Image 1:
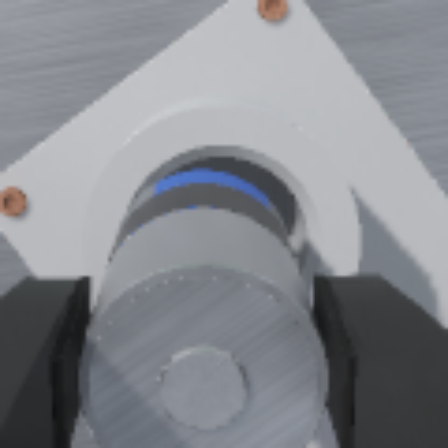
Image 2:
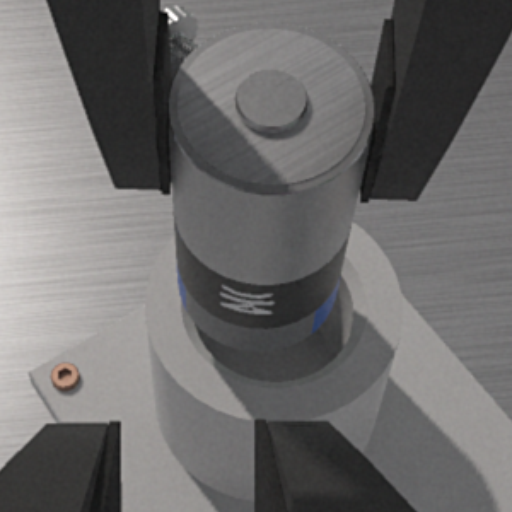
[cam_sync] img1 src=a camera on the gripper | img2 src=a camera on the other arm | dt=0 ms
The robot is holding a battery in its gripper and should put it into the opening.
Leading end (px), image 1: (202, 256)
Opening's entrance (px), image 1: (221, 245)
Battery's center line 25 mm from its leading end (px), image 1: (202, 309)
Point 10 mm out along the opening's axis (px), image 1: (222, 258)
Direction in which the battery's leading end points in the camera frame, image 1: [-0.02, -0.13, 0.99]
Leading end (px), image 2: (257, 278)
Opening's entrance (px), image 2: (273, 303)
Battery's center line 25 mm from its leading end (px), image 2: (263, 202)
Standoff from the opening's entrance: 8.2 mm
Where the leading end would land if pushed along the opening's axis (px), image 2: (256, 302)
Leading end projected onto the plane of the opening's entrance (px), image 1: (202, 246)
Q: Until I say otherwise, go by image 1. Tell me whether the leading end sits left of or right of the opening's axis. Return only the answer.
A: Left
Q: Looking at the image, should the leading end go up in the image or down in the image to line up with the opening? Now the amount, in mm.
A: 0.1 mm up
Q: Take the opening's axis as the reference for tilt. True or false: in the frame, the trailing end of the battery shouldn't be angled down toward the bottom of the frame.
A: True
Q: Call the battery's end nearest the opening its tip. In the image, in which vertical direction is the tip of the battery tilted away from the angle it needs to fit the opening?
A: Up
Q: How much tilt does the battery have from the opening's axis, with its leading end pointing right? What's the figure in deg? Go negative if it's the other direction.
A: 0
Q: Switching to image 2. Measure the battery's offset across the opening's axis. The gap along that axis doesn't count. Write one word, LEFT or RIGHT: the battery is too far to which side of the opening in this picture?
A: LEFT
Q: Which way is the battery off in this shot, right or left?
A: It's off to the left.
